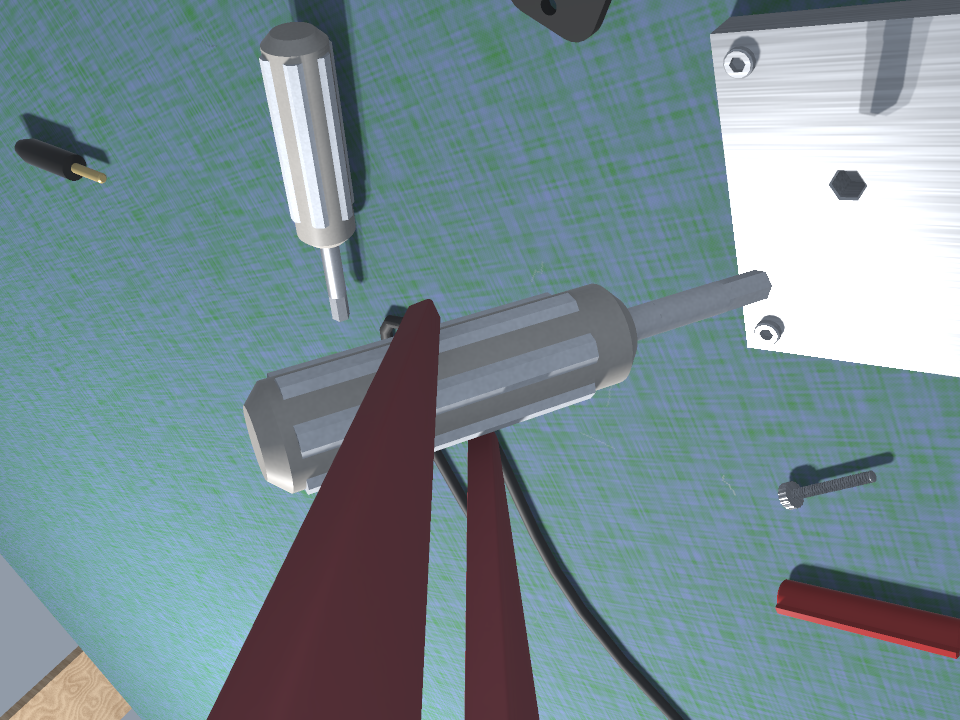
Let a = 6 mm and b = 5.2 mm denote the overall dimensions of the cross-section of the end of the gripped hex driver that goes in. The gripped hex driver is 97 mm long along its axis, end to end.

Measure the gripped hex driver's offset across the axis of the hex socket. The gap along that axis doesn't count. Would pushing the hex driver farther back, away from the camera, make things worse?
Yes
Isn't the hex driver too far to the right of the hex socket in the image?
No
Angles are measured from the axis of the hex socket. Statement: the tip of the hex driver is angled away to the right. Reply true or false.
true
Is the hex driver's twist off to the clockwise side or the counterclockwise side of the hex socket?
counterclockwise
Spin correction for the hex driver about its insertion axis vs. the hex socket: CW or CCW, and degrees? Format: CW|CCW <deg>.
CW 9
